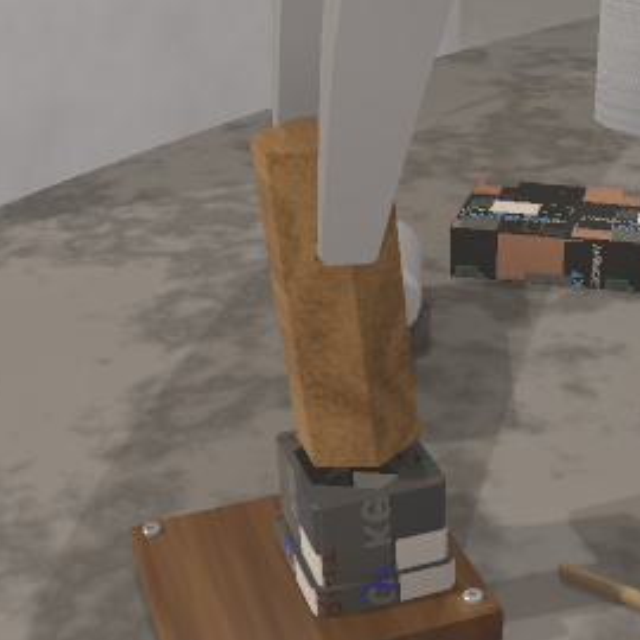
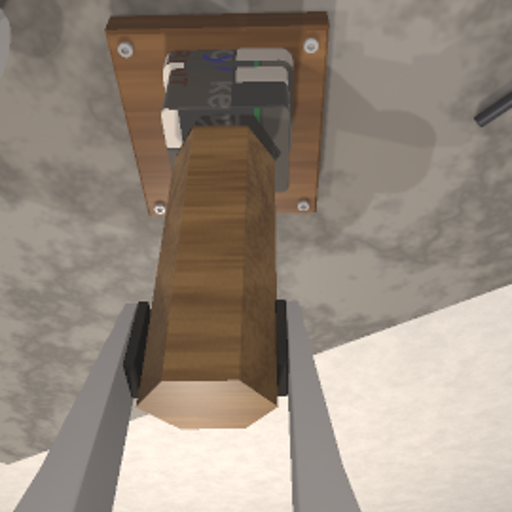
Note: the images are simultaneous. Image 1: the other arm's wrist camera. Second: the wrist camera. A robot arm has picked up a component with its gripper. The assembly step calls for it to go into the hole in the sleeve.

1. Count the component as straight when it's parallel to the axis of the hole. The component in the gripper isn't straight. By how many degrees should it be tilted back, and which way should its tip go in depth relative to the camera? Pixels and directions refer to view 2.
4.8°, tip away from the camera
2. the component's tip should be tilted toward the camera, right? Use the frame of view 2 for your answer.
no
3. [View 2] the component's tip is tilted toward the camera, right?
yes
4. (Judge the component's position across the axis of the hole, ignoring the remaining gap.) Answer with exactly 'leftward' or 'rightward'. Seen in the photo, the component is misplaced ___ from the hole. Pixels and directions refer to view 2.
leftward
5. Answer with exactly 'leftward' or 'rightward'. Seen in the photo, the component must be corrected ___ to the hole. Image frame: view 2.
rightward
